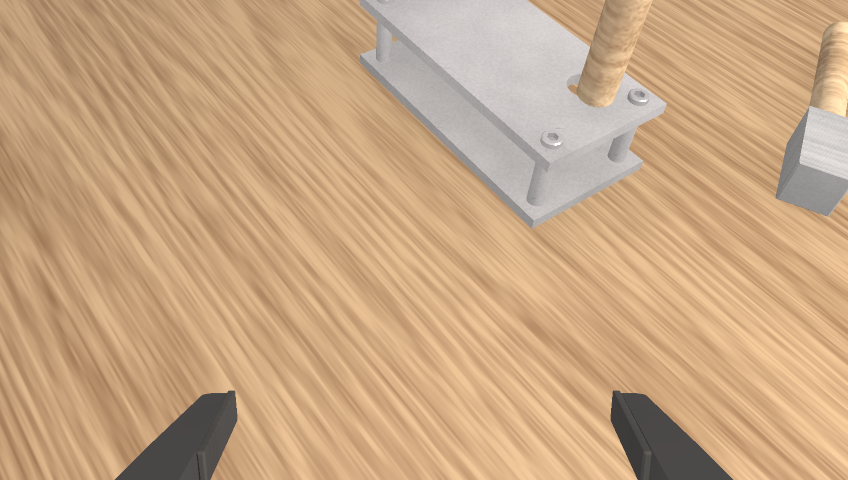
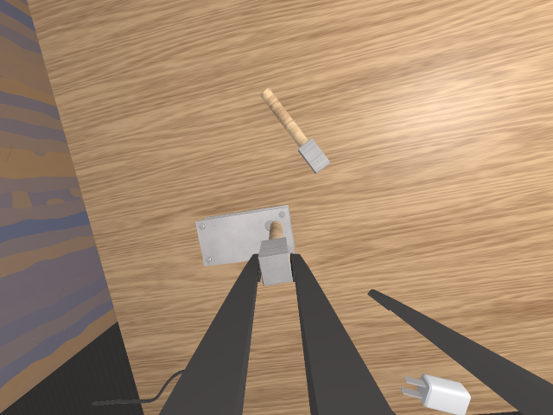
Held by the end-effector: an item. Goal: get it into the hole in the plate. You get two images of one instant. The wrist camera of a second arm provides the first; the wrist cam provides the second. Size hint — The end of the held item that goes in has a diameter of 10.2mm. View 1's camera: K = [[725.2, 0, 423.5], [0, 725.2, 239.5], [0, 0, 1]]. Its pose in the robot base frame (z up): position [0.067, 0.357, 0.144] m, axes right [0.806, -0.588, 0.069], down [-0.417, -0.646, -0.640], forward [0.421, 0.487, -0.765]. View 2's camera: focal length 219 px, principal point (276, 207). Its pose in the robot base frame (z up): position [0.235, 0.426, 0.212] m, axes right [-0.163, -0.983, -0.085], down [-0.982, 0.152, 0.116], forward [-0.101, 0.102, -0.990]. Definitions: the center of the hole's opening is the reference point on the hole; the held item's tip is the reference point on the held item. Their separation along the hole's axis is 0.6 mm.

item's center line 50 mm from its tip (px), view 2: (275, 245)
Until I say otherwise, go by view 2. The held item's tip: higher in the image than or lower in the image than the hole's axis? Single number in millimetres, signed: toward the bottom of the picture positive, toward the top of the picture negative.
0.5
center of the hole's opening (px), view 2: (270, 225)
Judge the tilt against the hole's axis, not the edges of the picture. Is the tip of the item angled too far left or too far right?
Too far left
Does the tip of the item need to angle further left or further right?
Further right
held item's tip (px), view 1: (594, 95)
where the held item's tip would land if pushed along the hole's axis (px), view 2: (276, 226)
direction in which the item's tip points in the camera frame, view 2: [0.00, -0.16, 0.99]
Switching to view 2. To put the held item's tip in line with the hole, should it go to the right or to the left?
left
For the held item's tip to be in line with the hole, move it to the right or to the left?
left
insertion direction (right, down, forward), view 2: [0.09, -0.12, 0.99]
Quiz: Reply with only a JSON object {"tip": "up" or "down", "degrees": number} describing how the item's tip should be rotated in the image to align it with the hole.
{"tip": "down", "degrees": 3}
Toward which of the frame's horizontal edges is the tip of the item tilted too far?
Toward the top edge
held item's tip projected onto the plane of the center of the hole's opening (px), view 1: (594, 96)
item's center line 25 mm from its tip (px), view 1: (622, 18)
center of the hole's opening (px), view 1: (585, 86)
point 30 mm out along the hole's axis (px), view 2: (266, 233)
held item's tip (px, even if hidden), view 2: (276, 226)
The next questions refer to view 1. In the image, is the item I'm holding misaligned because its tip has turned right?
No
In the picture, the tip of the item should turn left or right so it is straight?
right
